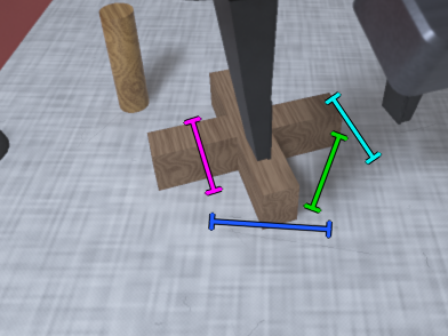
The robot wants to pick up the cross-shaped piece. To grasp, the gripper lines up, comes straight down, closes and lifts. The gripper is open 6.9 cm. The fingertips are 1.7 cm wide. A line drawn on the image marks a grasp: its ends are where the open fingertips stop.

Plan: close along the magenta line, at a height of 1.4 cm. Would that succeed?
Yes
